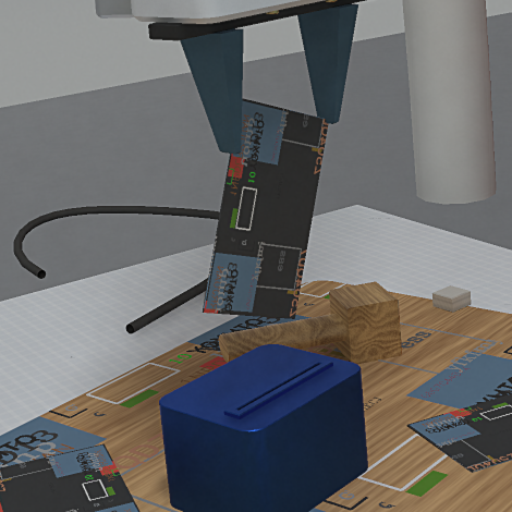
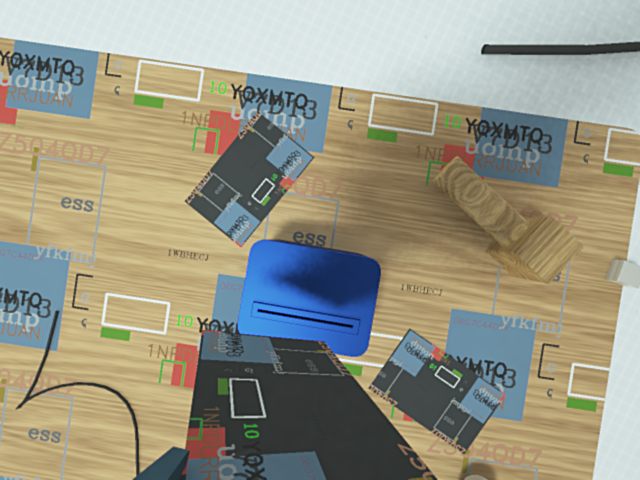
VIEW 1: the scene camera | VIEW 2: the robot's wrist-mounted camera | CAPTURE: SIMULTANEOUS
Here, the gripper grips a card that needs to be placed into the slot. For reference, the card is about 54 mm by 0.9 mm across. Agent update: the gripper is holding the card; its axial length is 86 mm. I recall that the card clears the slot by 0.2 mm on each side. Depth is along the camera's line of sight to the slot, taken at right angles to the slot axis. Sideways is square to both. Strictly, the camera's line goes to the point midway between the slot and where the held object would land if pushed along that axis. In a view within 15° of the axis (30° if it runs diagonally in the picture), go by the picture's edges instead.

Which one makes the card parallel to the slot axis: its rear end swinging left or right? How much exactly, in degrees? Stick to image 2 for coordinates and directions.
left, 21°
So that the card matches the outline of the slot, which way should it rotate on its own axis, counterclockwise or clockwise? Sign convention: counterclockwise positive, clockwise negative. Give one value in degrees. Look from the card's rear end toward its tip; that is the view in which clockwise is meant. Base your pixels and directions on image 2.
4
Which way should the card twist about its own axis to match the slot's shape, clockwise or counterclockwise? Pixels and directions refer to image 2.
counterclockwise
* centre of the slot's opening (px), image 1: (280, 385)
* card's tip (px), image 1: (250, 315)
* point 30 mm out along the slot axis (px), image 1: (274, 318)
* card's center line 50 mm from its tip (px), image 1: (271, 195)
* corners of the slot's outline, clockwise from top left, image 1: (237, 408), (317, 363), (320, 363), (240, 408)
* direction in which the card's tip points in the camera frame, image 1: [-0.17, 0.98, -0.05]
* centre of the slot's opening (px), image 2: (305, 318)
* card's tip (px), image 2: (267, 336)
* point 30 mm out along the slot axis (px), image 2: (301, 337)
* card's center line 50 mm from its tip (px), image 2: (298, 414)
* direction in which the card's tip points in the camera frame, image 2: [-0.34, -0.09, 0.94]
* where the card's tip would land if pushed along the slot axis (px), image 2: (280, 314)
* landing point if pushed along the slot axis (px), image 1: (258, 397)
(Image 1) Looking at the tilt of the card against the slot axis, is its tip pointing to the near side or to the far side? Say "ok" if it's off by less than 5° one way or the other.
near side
